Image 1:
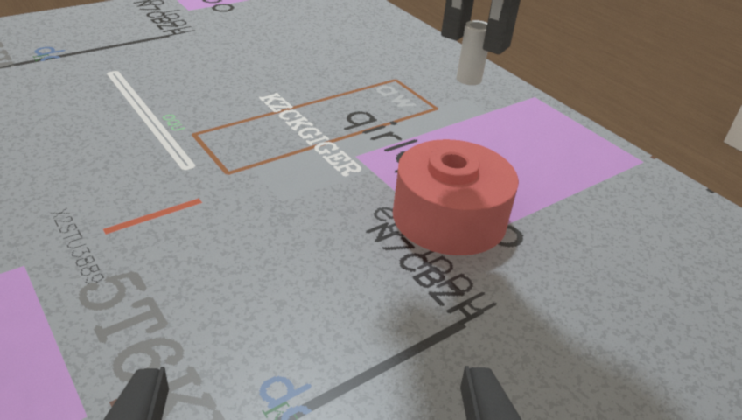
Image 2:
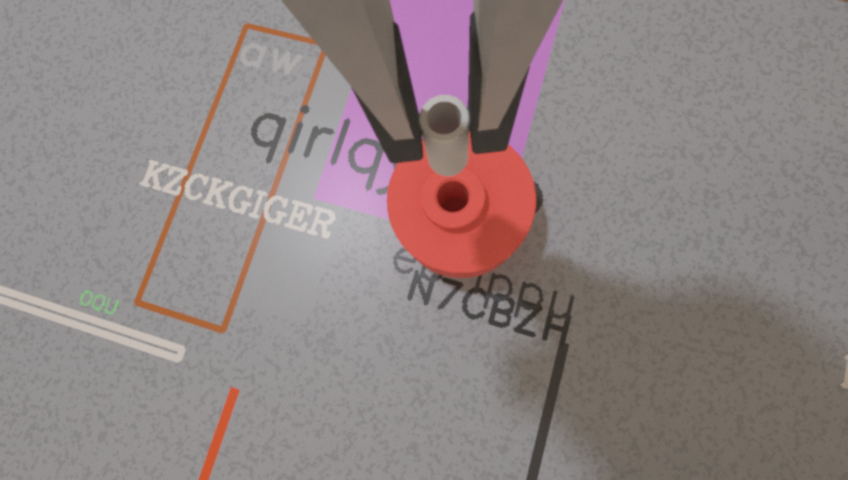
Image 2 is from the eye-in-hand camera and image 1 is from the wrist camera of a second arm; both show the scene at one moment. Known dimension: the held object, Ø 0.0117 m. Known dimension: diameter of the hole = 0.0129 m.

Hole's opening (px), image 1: (454, 159)
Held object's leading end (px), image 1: (469, 79)
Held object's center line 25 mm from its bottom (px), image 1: (478, 26)
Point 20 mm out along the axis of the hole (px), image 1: (461, 125)
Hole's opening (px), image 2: (452, 195)
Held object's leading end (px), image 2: (448, 156)
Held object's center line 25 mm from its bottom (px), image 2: (444, 118)
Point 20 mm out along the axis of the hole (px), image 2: (451, 181)
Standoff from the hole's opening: 44.5 mm
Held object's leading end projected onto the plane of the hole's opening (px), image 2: (452, 196)
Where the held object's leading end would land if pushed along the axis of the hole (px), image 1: (453, 159)

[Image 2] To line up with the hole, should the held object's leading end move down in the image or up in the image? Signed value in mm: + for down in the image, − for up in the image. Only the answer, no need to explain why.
-0.2

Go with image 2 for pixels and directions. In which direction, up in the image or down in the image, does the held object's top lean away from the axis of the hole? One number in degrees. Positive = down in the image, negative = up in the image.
0
